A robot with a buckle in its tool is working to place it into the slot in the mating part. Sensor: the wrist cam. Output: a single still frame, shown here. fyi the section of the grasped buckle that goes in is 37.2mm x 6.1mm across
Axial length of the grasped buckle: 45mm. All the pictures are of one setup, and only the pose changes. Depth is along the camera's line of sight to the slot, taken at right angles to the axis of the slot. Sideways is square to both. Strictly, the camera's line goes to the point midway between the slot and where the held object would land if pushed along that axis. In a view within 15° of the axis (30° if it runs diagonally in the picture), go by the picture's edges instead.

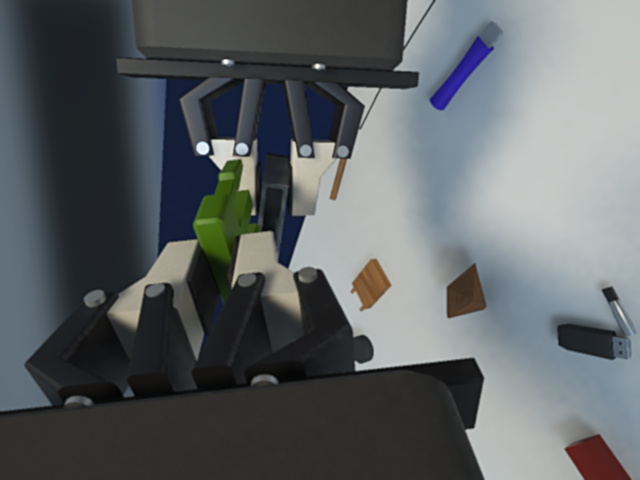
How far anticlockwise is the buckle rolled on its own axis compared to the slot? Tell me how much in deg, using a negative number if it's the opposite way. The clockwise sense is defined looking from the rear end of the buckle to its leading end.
+17
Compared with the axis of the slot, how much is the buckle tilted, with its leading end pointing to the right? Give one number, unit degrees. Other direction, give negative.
+2
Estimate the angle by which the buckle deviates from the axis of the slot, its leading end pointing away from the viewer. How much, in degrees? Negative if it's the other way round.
-6
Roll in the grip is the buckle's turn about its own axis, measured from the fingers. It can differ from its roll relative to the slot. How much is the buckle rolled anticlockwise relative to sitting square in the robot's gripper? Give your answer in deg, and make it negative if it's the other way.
+2

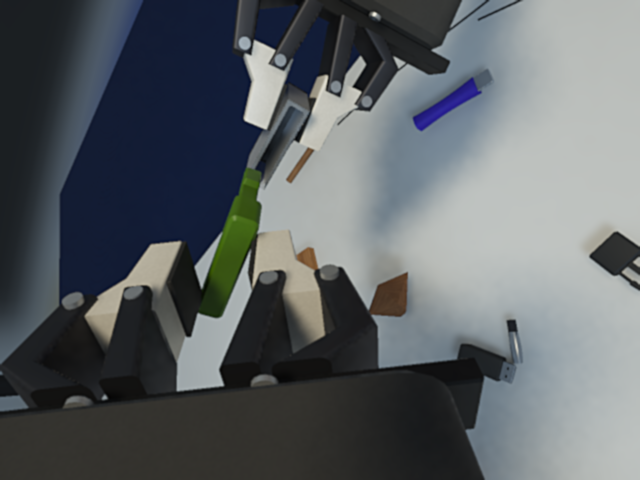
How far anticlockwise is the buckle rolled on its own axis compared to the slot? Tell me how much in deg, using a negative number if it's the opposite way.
+8
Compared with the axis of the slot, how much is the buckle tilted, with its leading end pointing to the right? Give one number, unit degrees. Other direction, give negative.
0
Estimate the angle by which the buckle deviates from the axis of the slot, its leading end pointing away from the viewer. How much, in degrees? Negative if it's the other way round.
-1
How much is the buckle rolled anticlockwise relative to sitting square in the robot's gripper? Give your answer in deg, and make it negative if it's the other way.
-29

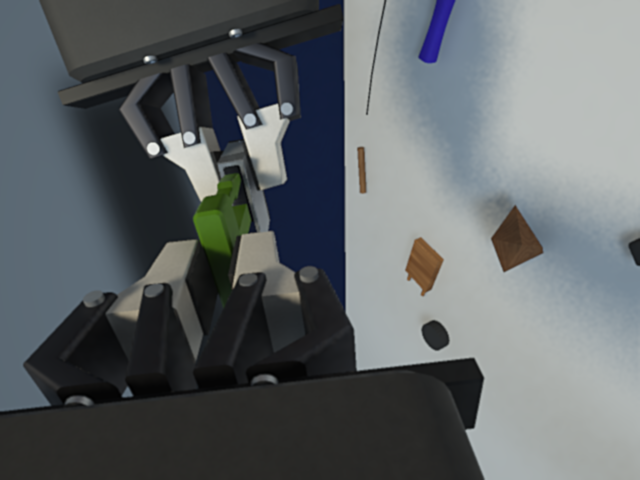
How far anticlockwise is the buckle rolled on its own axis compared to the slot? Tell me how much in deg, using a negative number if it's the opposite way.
0
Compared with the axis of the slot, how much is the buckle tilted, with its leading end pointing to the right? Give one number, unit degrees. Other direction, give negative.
0
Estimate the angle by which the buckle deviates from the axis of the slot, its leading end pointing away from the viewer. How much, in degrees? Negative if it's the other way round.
0
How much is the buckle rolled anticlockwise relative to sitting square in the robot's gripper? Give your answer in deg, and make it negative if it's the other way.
+4

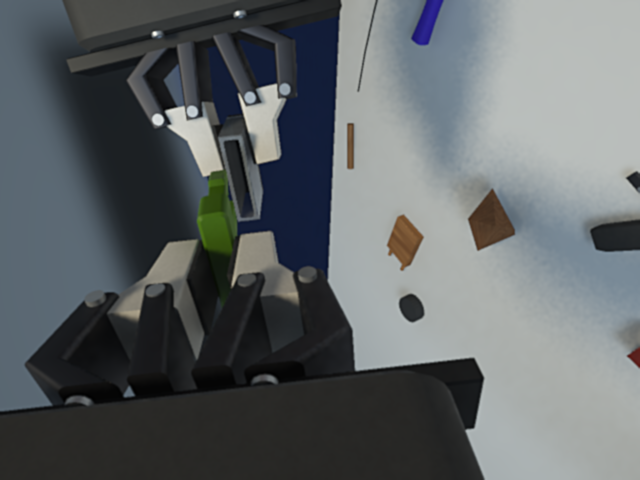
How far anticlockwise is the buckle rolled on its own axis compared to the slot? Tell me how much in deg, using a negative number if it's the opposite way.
0
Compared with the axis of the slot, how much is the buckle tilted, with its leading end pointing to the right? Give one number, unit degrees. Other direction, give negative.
-6
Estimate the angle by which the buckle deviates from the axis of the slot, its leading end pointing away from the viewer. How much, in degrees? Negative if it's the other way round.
+3
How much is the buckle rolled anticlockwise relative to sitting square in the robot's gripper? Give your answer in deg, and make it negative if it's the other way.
0

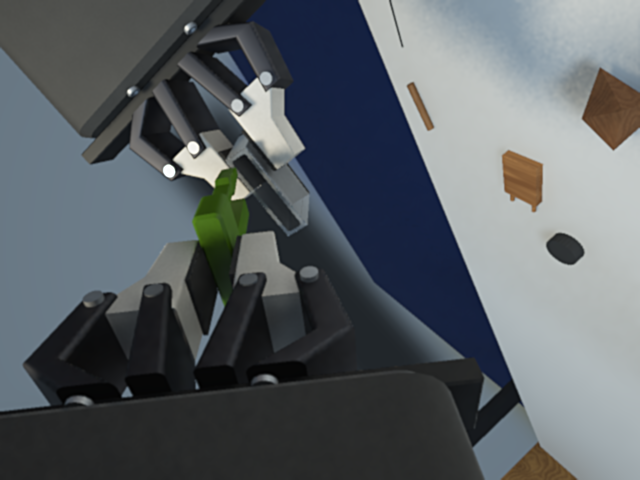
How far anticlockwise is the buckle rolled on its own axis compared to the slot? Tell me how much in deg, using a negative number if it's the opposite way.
-25
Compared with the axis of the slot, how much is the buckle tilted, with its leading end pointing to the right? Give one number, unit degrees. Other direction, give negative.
-4
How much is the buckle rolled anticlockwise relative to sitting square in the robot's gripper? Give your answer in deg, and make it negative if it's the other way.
+4

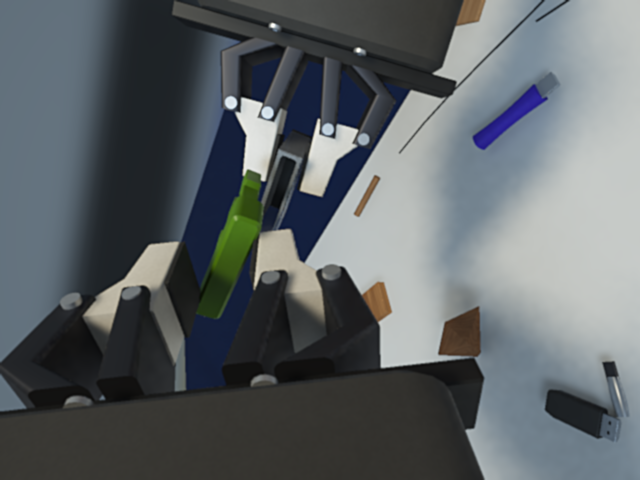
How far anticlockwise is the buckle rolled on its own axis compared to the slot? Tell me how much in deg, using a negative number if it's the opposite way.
-5
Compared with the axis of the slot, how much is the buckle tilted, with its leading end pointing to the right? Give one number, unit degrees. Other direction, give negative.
-11
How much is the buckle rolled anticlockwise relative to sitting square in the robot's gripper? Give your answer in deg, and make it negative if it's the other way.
-31

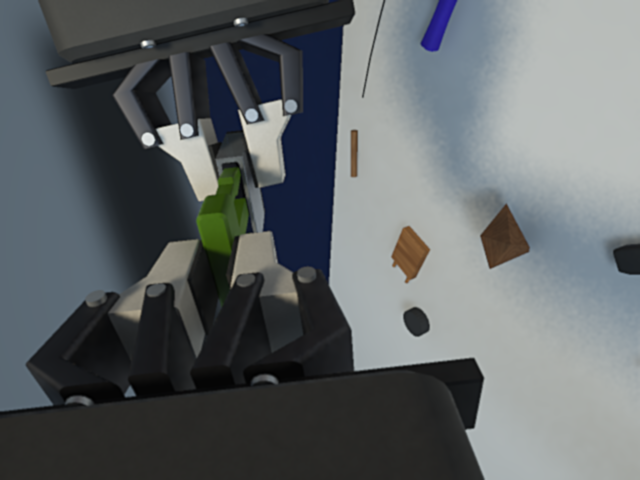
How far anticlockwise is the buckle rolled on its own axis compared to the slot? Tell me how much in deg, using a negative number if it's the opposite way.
0
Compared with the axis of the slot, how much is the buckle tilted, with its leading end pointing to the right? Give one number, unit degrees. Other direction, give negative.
0
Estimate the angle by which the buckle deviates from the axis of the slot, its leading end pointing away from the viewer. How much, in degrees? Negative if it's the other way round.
0
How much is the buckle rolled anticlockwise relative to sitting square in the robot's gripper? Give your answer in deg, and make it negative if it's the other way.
0
